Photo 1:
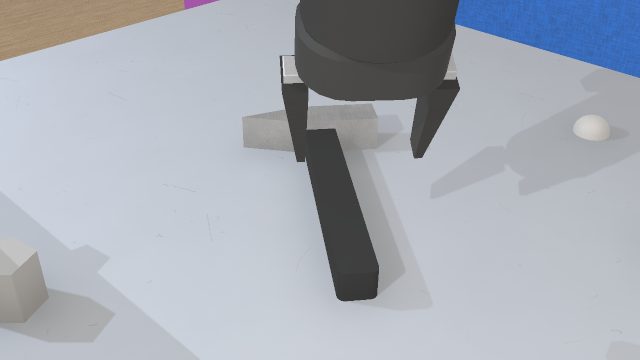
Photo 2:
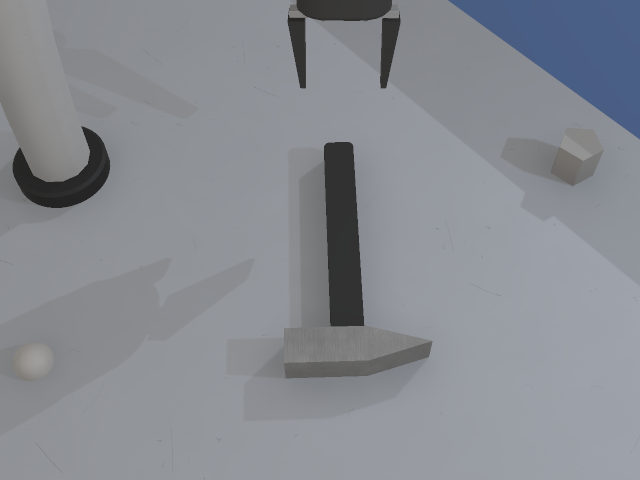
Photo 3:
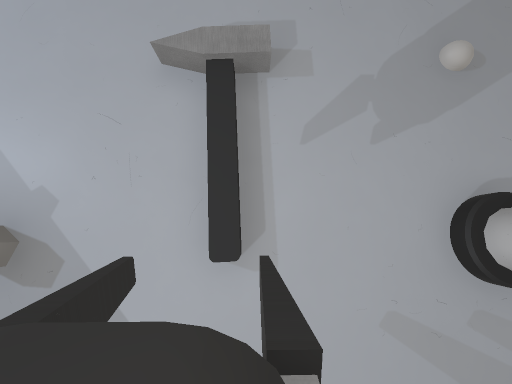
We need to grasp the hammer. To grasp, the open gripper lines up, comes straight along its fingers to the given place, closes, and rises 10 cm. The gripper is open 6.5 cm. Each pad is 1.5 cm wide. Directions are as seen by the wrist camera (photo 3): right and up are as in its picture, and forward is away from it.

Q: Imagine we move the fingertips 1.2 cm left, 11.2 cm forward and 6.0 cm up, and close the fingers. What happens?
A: It swings in the fingers, since they grip too far from its center of mass.

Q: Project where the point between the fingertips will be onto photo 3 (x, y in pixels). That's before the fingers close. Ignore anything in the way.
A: [213, 172]

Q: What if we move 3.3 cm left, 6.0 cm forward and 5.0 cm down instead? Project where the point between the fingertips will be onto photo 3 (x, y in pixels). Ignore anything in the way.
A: [174, 306]

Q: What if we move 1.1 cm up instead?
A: [197, 247]

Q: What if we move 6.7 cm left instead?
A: [68, 269]

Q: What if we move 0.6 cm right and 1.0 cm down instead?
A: [207, 288]

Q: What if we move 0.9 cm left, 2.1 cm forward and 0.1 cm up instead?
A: [191, 255]

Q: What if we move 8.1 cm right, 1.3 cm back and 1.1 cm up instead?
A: [363, 254]

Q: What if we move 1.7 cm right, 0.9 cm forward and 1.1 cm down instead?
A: [231, 282]

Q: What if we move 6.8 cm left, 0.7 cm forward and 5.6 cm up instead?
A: [77, 164]
